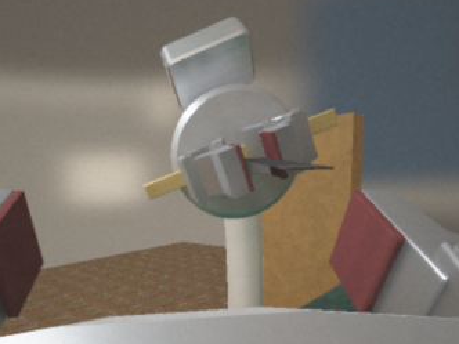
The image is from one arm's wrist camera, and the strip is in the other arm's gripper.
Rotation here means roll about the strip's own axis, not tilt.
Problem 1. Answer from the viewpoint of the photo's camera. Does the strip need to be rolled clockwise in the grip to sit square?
no
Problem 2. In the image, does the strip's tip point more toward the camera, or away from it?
toward
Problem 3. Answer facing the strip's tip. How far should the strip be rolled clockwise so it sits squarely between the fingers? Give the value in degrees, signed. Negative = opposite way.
-21
